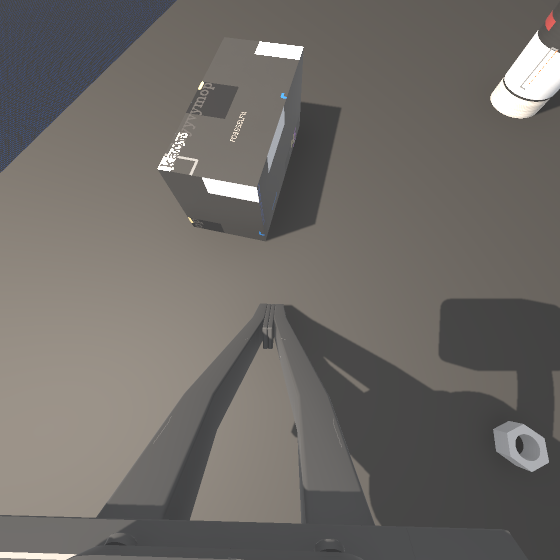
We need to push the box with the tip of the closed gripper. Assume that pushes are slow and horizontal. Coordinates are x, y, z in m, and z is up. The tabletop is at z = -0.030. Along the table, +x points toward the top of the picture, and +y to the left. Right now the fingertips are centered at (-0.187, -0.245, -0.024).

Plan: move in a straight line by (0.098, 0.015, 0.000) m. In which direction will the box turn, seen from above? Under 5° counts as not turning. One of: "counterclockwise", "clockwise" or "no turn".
no turn
